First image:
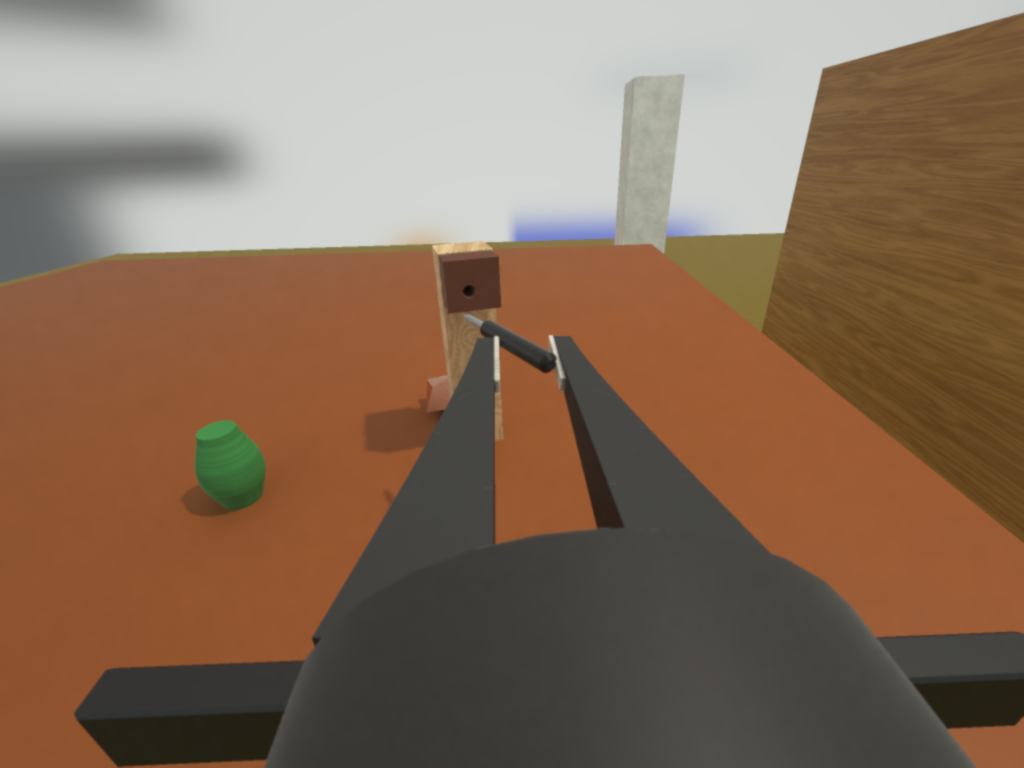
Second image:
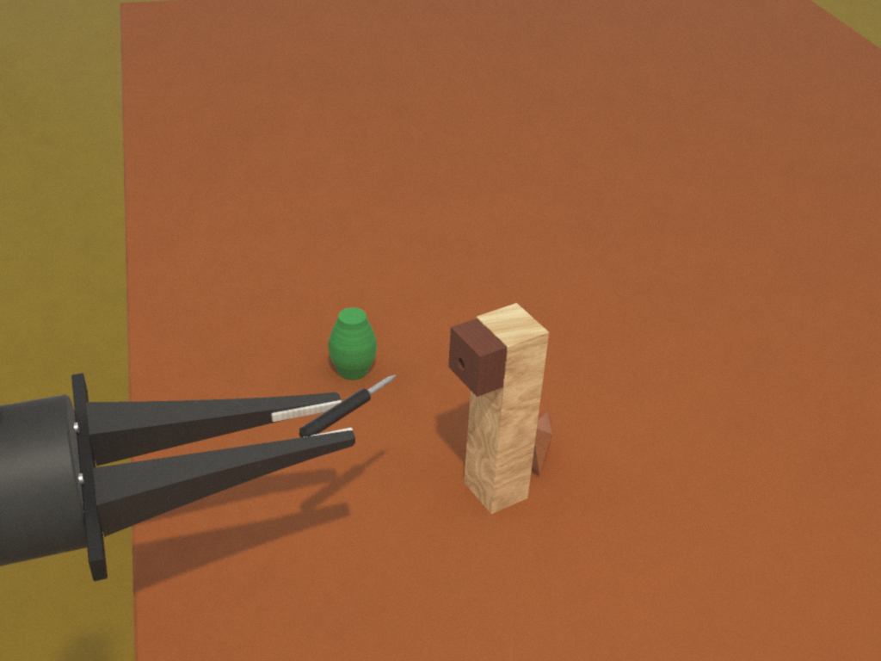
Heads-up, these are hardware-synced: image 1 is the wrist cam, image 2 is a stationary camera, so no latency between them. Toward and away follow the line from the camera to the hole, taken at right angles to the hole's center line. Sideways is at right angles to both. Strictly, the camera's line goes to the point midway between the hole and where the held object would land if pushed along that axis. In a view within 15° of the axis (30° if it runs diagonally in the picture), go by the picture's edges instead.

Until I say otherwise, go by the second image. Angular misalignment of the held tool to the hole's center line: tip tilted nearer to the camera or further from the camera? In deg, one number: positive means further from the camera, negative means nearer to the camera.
13

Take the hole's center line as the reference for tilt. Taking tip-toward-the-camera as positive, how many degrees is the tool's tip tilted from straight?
-13 degrees

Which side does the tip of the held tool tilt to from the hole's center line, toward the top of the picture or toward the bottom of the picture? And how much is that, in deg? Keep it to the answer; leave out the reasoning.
up, 11°

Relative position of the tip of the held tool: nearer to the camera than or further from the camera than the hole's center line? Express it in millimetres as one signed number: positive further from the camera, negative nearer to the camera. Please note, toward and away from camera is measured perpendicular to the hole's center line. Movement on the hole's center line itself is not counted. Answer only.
6.5

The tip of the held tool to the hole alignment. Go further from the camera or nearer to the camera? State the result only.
nearer
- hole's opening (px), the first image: (469, 291)
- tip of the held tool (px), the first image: (463, 315)
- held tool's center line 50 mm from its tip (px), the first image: (525, 350)
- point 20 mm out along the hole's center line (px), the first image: (476, 302)
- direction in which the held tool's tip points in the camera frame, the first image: [-0.53, -0.36, 0.77]
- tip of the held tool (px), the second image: (395, 375)
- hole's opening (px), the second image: (461, 363)
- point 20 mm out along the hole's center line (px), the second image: (428, 375)
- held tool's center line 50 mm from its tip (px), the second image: (325, 420)
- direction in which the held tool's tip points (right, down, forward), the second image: [0.67, -0.42, 0.62]
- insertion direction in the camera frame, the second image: [0.85, -0.29, 0.44]
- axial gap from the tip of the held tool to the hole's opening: 34.7 mm
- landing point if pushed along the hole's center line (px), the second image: (452, 355)
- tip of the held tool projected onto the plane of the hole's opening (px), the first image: (452, 294)
